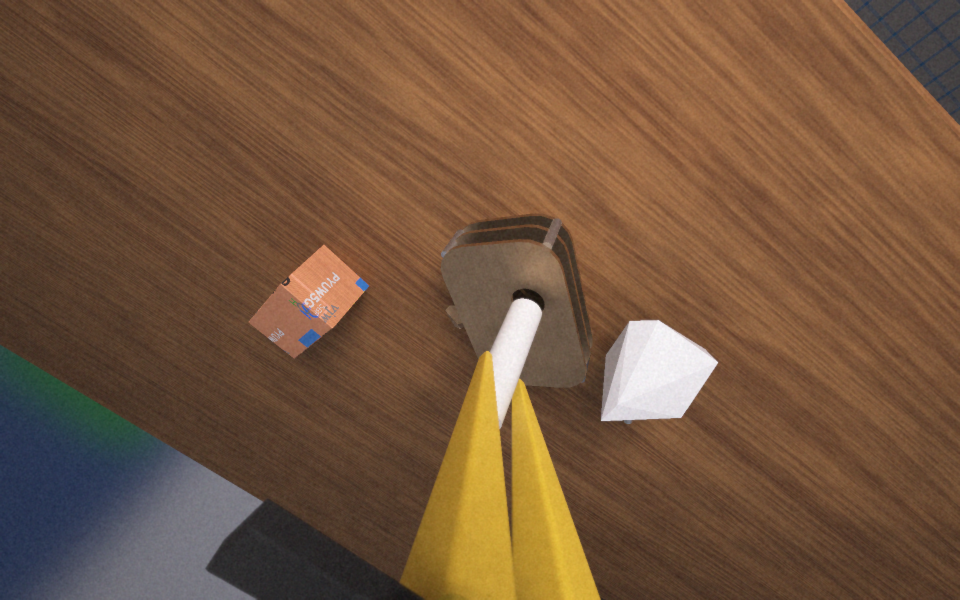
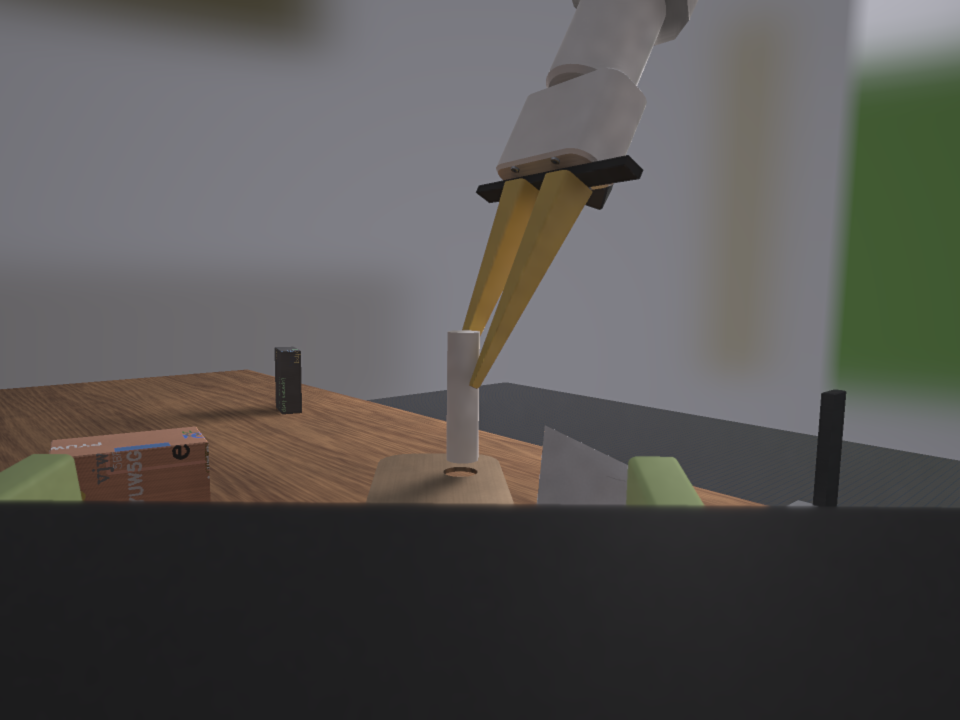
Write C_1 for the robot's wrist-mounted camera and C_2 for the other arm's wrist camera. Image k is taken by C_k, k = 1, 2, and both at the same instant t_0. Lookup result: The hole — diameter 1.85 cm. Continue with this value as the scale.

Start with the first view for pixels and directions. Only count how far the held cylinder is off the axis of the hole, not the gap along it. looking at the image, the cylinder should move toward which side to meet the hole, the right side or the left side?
the left side
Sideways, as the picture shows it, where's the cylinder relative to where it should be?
Too far right
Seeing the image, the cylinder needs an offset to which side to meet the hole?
The left
